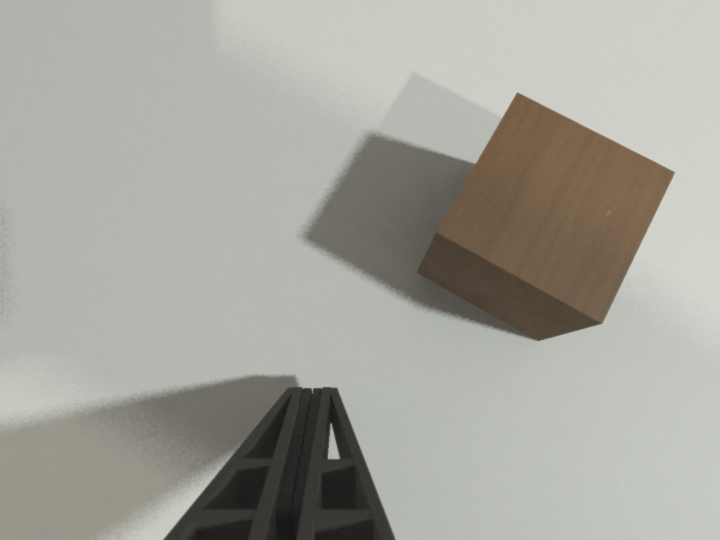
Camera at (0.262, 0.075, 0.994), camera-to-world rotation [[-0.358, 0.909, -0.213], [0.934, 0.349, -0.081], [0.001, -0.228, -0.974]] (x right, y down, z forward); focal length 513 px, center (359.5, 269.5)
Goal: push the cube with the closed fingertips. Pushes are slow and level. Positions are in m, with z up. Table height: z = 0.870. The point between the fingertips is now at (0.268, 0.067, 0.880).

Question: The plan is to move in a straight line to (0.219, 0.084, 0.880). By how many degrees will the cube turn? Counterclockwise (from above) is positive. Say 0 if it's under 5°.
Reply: -25

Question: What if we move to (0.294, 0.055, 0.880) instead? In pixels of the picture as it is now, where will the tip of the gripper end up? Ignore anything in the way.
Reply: (212, 498)
